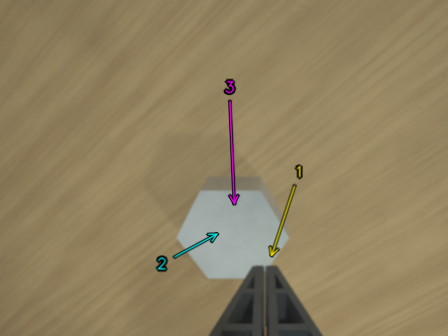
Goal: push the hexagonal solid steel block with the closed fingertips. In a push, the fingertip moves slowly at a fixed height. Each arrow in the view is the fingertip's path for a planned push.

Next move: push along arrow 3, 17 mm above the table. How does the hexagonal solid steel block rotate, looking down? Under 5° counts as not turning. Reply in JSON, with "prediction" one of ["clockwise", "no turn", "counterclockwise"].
{"prediction": "no turn"}
